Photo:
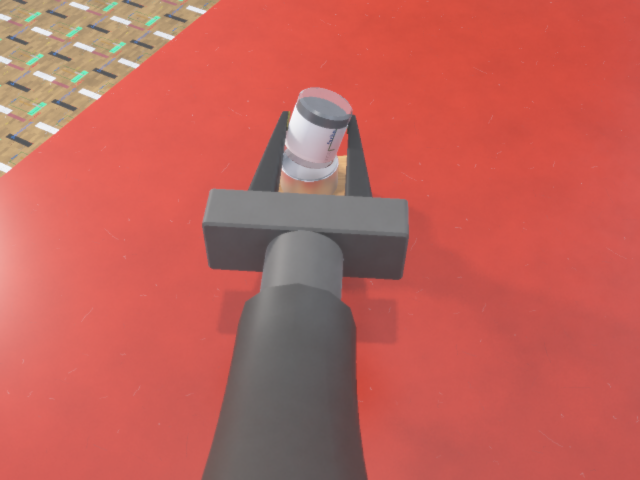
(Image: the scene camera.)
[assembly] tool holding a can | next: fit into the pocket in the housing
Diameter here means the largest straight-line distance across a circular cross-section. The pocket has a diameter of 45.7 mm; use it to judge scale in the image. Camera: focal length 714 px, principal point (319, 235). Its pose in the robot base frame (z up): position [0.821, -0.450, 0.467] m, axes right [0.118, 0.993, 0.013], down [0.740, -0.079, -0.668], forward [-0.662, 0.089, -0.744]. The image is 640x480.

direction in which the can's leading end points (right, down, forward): [-0.31, 0.73, 0.62]
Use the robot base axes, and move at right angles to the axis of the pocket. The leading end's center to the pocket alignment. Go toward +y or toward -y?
+y
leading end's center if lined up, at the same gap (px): (309, 147)
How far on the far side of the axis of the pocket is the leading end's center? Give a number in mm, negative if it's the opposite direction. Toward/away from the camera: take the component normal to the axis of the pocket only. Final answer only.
-8.2
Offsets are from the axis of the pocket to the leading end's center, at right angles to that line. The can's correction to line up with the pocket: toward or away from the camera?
Away
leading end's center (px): (307, 153)
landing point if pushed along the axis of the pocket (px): (307, 167)
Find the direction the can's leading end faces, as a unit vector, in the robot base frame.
[0.09, -0.31, -0.95]
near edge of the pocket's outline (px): (309, 179)
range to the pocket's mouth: 59.9 cm
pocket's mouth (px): (309, 160)
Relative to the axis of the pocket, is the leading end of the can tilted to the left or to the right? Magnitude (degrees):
17° left
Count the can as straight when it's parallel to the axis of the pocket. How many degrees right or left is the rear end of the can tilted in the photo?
17° right.
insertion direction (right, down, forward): [-0.01, 0.67, 0.74]
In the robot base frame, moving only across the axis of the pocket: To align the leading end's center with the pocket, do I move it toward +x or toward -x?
-x
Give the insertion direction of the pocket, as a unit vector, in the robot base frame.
[0.00, 0.00, -1.00]
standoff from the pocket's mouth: 15.1 mm
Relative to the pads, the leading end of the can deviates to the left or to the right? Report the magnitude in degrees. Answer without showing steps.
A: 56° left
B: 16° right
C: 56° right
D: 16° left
D
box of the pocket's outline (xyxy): [281, 142, 336, 179]
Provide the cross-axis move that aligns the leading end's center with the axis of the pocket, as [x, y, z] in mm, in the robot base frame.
[-8.0, 2.2, 0.0]
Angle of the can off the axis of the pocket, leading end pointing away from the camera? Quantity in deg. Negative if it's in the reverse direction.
-8
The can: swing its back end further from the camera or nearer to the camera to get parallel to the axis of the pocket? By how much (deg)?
8° nearer
